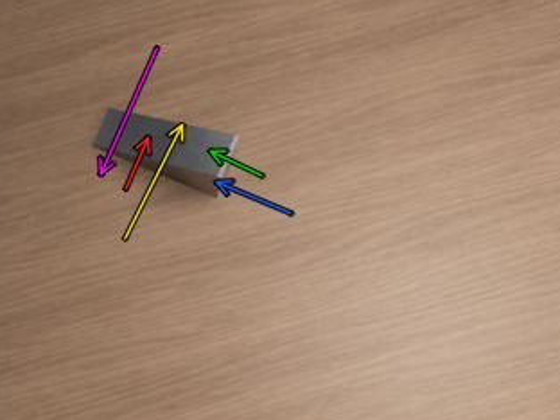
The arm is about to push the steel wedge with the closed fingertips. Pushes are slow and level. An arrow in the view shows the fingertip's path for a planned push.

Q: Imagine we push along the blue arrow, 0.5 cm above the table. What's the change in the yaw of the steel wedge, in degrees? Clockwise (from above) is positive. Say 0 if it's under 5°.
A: 0
